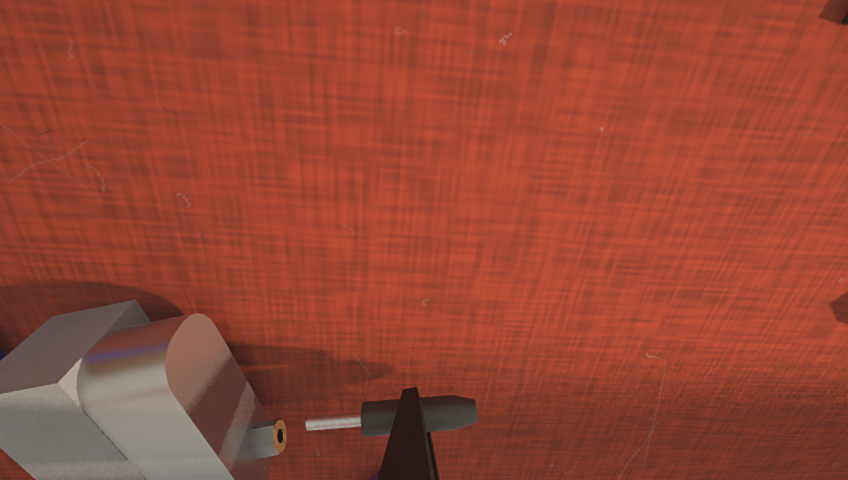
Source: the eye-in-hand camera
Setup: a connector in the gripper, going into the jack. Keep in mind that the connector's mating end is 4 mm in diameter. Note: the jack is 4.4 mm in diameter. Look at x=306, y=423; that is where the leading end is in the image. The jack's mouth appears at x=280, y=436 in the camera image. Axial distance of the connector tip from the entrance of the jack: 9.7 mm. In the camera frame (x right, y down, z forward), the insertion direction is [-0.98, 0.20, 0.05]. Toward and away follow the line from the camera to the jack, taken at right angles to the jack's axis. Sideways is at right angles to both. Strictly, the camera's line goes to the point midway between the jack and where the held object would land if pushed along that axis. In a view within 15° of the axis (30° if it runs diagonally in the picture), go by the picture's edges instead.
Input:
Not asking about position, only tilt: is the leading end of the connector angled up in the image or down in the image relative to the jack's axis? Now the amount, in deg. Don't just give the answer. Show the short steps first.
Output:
Leading end at x=306, y=423
50 mm back along its center line: x=466, y=411
If it were straight, that would be at x=464, y=395
The difference has a component of 16.3 px down in the image
At about 3.52 px/mm, that's 16.3 / 3.52 = 4.6 mm
Its tail end leans asin(4.6 / 50) = 5° that way, so its leading end points up in the image
So: up, 5°

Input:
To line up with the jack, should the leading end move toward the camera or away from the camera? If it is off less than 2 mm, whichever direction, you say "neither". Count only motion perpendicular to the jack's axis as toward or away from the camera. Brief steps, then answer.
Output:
Leading end at x=306, y=423, jack at x=280, y=436
Gap along the axis ≈ 9.7 mm
Pushed straight in, it lands at x=275, y=429
Its miss has a component of 4.1 px toward the camera
Scale that way ≈ 1.45 px/mm
Offset = 4.1 / 1.45 = 2.8 mm
So: away

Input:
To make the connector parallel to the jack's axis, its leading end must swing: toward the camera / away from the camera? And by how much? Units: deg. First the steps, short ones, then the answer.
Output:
If it were straight, the connector would be seen about 68° from end-on
It's seen about 73° from end-on
Its tail end leans 73 - 68 = 5° away from the camera, so its leading end points toward the camera
So: away, 5°

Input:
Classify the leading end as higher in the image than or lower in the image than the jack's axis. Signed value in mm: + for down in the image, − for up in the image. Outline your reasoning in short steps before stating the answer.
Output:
Leading end at x=306, y=423, jack at x=280, y=436
Gap along the axis ≈ 9.7 mm
Pushed straight in, it lands at x=275, y=429
Its miss has a component of 7.6 px up in the image
Scale that way ≈ 3.47 px/mm
Offset = 7.6 / 3.47 = 2.2 mm
So: -2.2

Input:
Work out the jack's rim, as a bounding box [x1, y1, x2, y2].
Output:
[277, 428, 283, 443]

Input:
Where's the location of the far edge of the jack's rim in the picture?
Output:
x=283, y=435

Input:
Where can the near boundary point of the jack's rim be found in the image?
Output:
x=277, y=436

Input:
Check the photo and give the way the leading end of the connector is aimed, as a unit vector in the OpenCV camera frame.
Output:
[-1.00, 0.08, 0.01]
